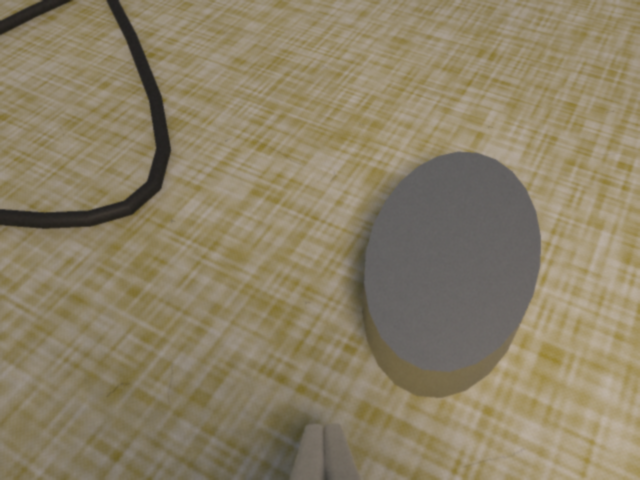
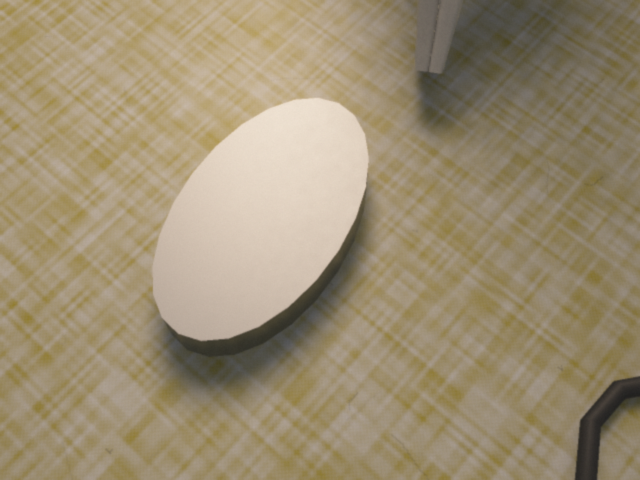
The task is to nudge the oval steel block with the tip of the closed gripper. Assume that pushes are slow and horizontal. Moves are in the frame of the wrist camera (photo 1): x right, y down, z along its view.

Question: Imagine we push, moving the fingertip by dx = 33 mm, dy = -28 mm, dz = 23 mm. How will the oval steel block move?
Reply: It slides, and turns counterclockwise by about 10° (seen from above).

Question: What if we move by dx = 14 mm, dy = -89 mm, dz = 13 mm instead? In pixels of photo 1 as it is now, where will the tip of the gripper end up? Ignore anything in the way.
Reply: [380, 90]

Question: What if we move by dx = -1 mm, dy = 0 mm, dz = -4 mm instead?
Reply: [318, 474]

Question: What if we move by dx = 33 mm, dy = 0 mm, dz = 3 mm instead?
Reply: [466, 462]
